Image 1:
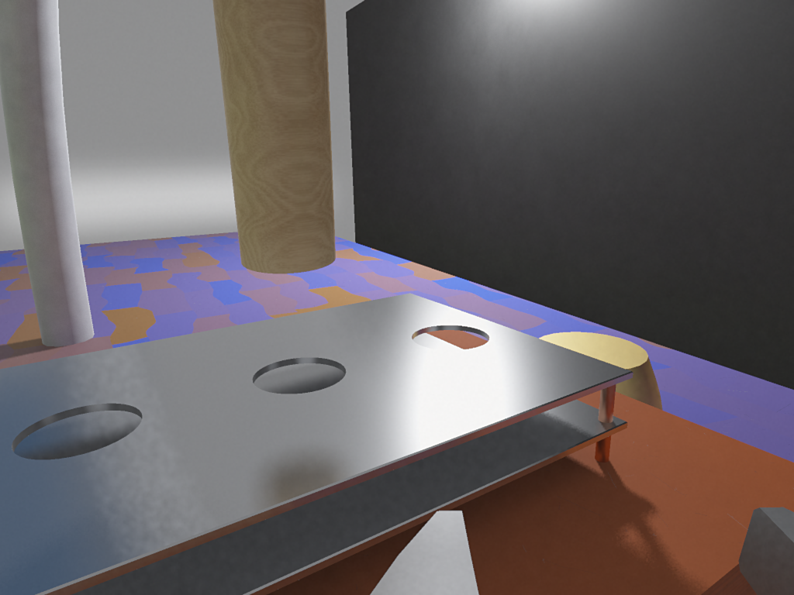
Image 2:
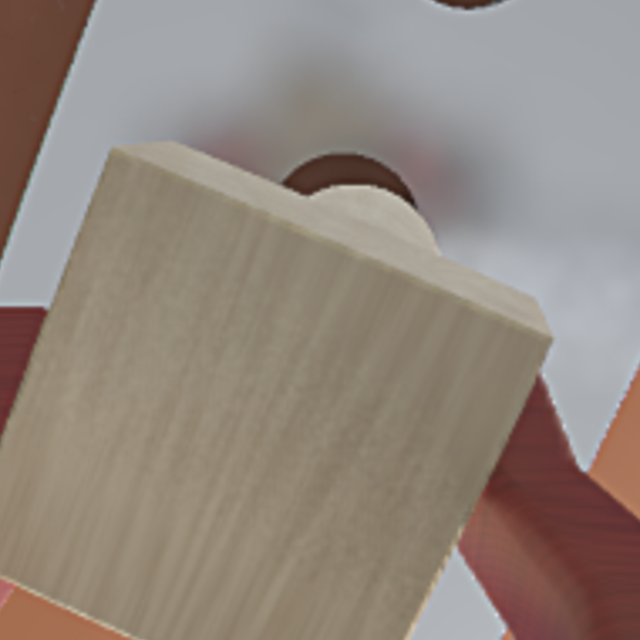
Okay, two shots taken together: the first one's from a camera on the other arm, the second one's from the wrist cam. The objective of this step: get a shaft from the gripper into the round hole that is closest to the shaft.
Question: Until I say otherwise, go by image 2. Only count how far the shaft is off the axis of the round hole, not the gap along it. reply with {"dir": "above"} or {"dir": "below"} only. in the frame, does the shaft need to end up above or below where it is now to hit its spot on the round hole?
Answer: {"dir": "above"}
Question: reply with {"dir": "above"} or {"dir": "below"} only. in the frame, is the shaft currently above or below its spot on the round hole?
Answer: {"dir": "below"}
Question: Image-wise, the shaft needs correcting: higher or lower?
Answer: Higher
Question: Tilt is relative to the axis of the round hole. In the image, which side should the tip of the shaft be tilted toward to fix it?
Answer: Left
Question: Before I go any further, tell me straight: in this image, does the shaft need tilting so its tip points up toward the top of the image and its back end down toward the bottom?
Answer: Yes
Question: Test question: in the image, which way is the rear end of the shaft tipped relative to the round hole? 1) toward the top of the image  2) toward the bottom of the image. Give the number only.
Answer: 1
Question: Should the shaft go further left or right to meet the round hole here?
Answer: left
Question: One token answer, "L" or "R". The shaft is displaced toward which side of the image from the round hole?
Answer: R
